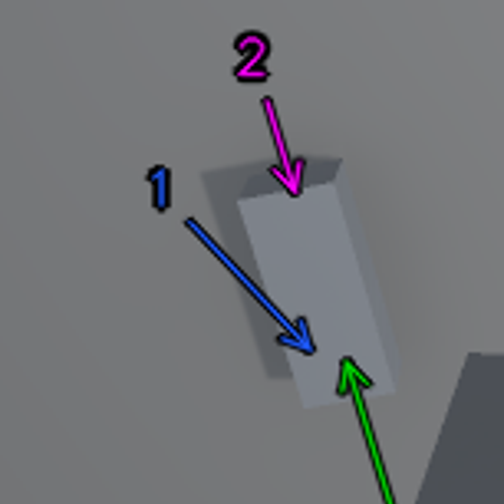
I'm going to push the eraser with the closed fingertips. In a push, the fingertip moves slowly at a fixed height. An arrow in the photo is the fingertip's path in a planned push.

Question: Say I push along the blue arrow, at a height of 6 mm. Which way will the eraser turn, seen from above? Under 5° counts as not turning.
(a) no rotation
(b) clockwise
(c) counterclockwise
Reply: c
